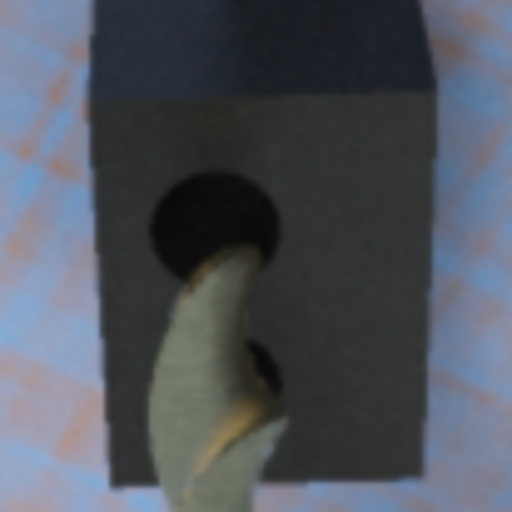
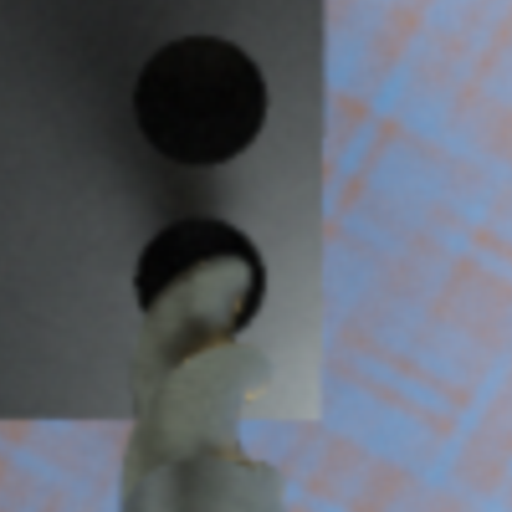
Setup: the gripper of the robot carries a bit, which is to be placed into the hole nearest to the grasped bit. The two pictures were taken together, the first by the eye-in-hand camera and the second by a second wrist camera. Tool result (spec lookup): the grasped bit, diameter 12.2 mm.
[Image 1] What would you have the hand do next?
It's lined up and straight, so slide it straight in.
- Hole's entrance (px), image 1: (215, 231)
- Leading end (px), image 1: (215, 291)
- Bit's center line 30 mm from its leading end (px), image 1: (220, 472)
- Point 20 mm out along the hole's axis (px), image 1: (219, 336)
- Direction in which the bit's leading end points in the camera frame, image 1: [-0.01, -0.63, 0.78]
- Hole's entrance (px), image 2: (200, 281)
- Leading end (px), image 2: (202, 310)
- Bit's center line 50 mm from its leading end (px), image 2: (203, 480)
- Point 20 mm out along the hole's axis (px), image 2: (199, 335)
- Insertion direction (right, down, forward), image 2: [0.00, -0.17, 0.98]
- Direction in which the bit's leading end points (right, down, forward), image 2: [0.00, -0.17, 0.99]
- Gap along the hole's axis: 11.6 mm
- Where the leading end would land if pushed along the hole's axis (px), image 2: (202, 280)
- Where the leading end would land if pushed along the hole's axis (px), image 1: (213, 232)
